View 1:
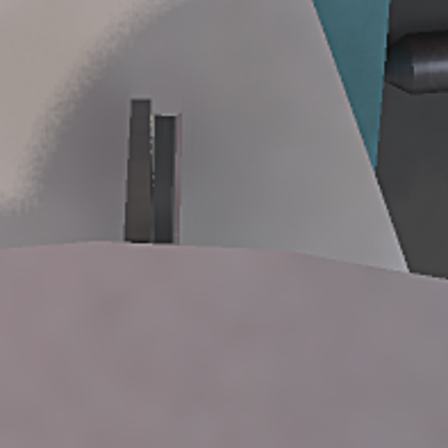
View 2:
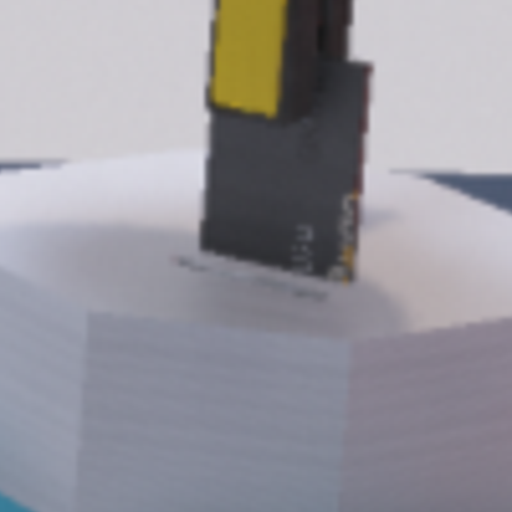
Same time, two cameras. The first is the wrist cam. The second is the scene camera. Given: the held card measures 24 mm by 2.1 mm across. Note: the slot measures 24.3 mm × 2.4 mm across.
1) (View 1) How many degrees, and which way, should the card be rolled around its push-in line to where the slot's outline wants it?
2° clockwise.
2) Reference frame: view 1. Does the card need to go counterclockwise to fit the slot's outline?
No
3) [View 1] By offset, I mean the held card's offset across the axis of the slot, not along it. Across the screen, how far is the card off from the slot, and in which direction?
2 mm to the left
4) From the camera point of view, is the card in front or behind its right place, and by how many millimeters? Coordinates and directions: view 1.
In front, 3 mm
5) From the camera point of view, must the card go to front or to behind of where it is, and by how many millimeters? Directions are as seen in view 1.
To behind, 3 mm
